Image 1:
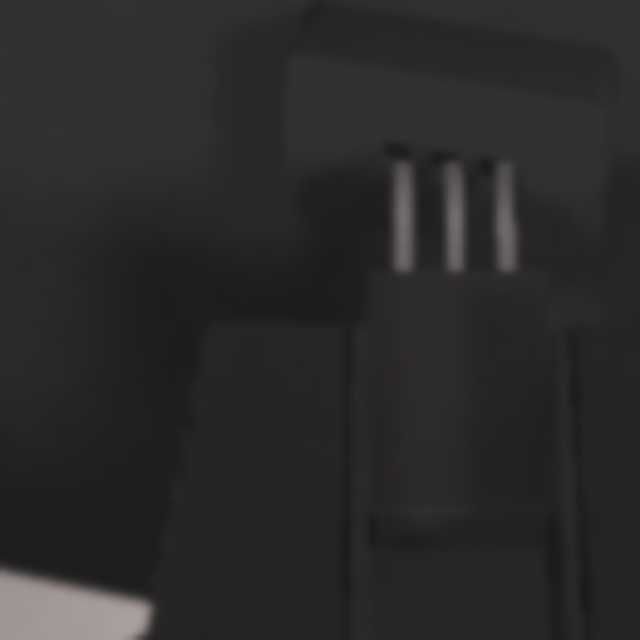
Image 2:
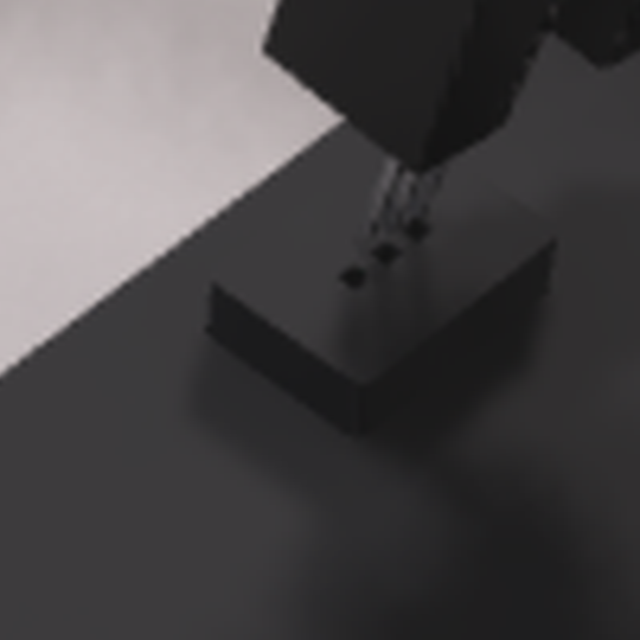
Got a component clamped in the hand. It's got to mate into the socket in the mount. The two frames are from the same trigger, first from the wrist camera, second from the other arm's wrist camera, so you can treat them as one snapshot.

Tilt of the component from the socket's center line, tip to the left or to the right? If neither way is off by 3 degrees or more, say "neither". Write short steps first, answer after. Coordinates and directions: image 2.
Tip at (388, 229)
10 mm back along its center line: (449, 93)
If it were straight, that would be at (404, 97)
The difference has a component of 44.2 px to the right
At about 19.02 px/mm, that's 44.2 / 19.02 = 2.3 mm
Its back end leans asin(2.3 / 10) = 13° that way, so its tip points to the left
So: left
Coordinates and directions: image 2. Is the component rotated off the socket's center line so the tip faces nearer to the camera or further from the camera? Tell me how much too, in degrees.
6 degrees nearer
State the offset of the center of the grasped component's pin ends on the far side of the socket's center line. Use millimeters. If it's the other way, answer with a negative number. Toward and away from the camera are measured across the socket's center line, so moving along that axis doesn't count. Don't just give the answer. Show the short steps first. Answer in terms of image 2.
Image 2: tip at (388, 229), socket at (385, 253)
Image 1: tip at (453, 166), socket at (441, 161)
Let g be the gap along the axis, d the offset away from image 2's camera, and s the offset to the right in image 2
s ≈ 0.0 mm
In image 2 it looks 1.3 mm out along the axis: 0.7 g + 0.72 d = 1.3
In image 1 it looks 0.1 mm out along the axis: 0.7 g - 0.52 d + 0.49 s = 0.1
Solving: g = 0.9 mm, d = 1.0 mm
So: 1.0
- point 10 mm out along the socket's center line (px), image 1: (399, 297)
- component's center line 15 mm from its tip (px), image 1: (458, 409)
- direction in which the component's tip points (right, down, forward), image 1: [0.00, -0.71, 0.71]
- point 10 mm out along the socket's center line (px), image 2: (401, 121)
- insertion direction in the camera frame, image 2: [-0.01, 0.65, 0.76]
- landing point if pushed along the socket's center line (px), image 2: (386, 240)
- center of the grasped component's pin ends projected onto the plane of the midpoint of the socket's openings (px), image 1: (457, 155)
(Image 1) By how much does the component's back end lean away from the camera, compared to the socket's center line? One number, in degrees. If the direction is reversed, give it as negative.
5
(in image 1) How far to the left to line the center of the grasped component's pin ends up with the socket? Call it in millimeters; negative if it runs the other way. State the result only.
0.7
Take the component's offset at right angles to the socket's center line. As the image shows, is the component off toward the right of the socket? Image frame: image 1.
Yes
